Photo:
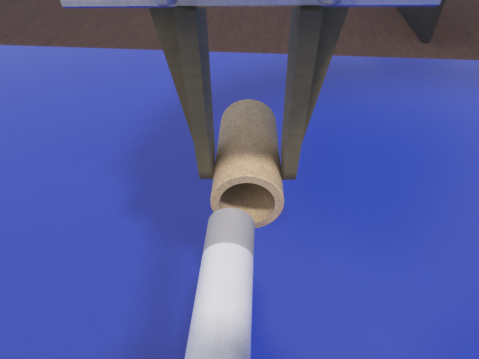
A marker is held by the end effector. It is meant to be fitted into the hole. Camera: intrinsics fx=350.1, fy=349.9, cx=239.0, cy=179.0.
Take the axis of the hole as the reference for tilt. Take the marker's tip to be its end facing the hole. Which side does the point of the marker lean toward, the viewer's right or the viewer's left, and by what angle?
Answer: The viewer's right, 2°

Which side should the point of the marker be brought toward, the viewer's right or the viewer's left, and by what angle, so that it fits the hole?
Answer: The viewer's left, 2°

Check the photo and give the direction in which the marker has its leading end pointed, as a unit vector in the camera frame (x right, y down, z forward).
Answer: [0.06, -0.64, 0.77]

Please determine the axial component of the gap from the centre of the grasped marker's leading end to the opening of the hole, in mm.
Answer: 8.5 mm

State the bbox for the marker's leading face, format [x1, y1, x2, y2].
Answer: [211, 207, 251, 235]

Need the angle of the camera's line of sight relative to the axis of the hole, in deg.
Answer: 43 degrees

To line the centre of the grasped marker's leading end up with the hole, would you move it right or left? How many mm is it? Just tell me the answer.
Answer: Right, 4.9 mm

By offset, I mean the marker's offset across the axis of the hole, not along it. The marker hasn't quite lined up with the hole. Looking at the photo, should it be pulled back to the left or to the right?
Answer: It should be pulled back to the right.

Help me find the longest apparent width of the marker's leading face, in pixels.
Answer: 40 px

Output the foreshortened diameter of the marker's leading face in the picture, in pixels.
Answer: 27 px

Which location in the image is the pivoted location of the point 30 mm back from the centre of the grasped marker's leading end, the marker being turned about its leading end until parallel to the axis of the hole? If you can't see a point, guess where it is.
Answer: (226, 307)

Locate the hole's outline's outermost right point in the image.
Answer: (274, 205)

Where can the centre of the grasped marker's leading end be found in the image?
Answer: (231, 222)

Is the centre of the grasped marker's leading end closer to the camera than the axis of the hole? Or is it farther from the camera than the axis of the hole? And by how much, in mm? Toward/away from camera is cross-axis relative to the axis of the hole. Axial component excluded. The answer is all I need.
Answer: Farther, 0.2 mm

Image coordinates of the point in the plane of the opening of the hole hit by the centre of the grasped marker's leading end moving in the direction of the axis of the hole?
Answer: (232, 204)

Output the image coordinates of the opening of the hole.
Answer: (247, 204)

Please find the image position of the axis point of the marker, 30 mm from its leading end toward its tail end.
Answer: (222, 307)
